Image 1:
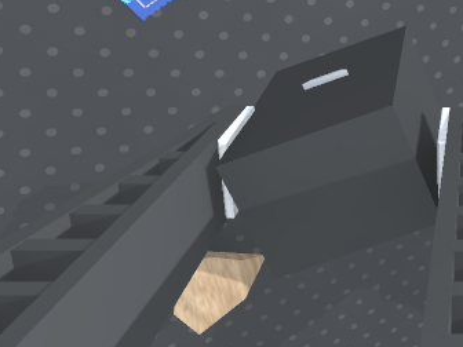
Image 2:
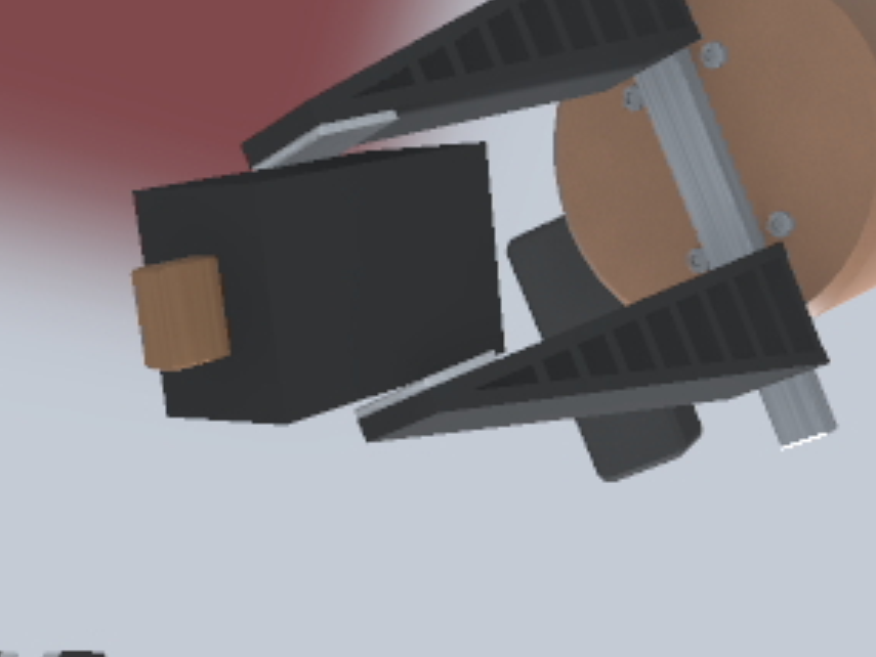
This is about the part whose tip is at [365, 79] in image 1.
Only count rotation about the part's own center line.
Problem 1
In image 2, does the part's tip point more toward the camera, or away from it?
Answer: toward
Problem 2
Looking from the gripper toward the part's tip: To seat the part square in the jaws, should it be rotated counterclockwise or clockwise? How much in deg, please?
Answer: clockwise, 20°
